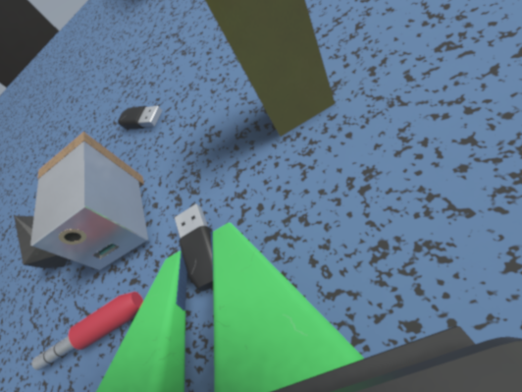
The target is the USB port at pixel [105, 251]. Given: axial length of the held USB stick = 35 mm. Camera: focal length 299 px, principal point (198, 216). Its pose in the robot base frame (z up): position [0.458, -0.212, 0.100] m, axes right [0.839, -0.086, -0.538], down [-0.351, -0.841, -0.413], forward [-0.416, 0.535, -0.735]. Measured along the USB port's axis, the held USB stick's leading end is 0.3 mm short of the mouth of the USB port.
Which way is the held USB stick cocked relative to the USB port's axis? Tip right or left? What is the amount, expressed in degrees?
Left, 2°

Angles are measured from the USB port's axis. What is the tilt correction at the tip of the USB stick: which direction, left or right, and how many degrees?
Right, 2°

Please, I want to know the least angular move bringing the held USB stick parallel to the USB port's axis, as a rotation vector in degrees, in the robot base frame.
[-3, -1, 0]

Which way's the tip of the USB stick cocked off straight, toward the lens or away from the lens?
Toward

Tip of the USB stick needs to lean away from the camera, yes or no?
Yes

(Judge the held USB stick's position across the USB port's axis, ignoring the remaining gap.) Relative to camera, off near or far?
Near

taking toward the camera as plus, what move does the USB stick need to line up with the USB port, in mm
-19 mm

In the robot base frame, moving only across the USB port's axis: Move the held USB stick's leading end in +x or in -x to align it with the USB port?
-x

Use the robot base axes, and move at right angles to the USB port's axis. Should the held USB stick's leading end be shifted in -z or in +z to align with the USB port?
+z

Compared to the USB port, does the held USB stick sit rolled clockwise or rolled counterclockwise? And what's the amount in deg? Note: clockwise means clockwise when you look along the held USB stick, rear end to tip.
0°

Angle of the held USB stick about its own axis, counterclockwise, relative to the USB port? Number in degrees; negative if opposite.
0

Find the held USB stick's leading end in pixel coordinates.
(187, 212)

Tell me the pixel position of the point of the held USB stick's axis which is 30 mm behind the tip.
(207, 273)

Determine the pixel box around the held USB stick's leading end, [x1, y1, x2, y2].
[174, 203, 201, 220]

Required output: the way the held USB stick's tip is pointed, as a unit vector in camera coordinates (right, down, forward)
[-0.27, -0.79, 0.56]

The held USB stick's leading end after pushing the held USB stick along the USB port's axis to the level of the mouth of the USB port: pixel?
(187, 211)
